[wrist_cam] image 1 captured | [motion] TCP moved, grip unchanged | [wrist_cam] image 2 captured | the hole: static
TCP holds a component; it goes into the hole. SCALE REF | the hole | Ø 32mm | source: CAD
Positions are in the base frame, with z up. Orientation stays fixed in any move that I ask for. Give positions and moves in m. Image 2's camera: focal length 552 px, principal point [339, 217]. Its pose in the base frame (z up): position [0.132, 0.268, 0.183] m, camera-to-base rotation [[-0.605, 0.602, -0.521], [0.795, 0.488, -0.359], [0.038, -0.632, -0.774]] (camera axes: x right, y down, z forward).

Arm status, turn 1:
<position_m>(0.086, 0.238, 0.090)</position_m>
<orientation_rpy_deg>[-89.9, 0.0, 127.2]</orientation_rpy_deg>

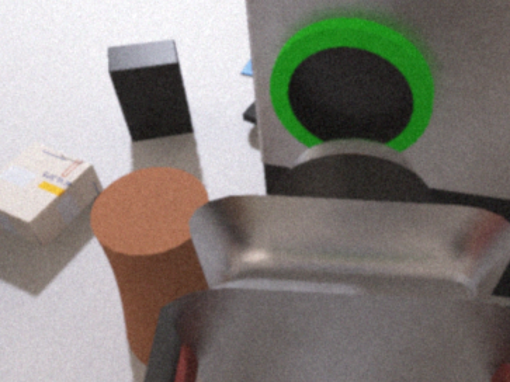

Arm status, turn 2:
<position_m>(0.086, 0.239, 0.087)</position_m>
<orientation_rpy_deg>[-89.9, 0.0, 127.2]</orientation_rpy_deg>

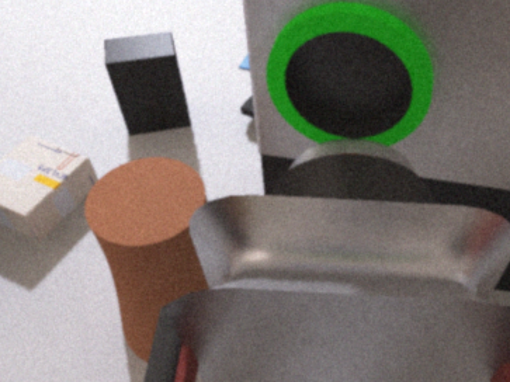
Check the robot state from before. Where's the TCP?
(0.086, 0.239, 0.087)
